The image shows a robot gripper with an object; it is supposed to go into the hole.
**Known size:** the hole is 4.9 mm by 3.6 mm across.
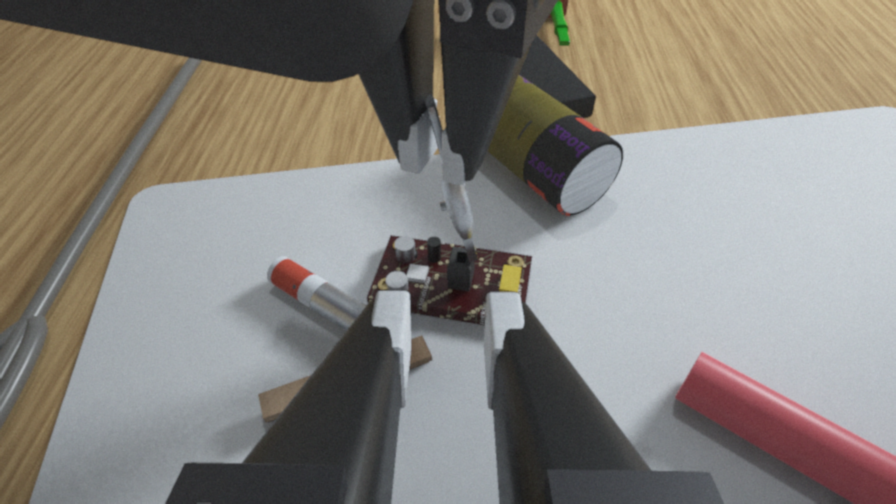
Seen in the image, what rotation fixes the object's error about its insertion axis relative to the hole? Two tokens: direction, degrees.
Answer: clockwise 20
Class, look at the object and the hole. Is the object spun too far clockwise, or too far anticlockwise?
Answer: anticlockwise
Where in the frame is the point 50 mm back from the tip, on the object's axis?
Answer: [437, 127]
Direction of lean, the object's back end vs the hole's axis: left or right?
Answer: left
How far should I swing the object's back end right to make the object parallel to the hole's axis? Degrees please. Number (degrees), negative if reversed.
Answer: +12
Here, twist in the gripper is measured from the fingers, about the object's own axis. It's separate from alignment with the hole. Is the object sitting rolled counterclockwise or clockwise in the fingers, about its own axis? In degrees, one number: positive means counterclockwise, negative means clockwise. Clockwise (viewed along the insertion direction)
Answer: +31
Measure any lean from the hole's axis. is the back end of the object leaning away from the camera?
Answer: yes
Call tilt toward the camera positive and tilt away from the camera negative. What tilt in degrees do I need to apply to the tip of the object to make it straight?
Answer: -2°
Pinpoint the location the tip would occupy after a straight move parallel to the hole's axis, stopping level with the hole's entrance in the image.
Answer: [472, 257]
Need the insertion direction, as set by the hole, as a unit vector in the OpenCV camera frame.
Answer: [0.02, 0.67, 0.74]
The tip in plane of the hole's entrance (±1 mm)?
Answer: yes
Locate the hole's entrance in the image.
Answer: [461, 257]
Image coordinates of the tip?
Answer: [472, 256]
